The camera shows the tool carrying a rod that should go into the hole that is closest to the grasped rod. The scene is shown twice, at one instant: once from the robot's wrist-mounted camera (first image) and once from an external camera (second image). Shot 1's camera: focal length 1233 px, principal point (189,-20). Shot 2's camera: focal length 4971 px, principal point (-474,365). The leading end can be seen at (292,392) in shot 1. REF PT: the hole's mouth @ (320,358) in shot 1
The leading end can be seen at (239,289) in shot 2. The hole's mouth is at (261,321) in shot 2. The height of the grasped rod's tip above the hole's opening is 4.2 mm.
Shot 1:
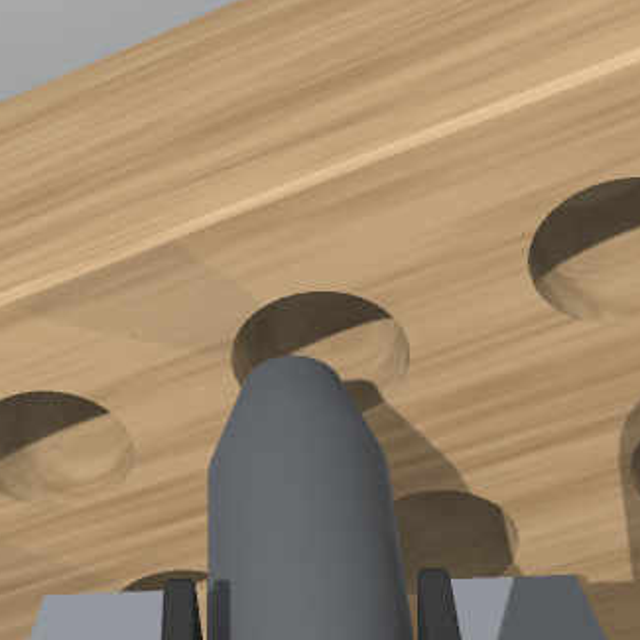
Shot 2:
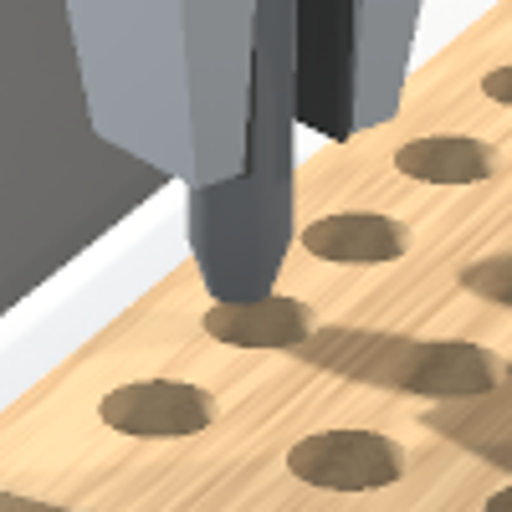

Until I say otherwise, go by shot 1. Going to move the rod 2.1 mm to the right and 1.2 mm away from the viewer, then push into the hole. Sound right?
Yes. It's already straight, so go ahead.
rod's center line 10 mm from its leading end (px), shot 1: (301,515)
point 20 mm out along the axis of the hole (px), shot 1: (342,612)
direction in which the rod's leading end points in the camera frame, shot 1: [0.02, -0.48, 0.88]
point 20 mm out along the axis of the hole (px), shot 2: (261,160)
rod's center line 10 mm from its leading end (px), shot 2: (240,209)
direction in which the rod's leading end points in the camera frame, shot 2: [0.06, 0.88, 0.47]
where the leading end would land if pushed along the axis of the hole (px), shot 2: (239,323)
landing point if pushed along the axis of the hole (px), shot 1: (290,347)
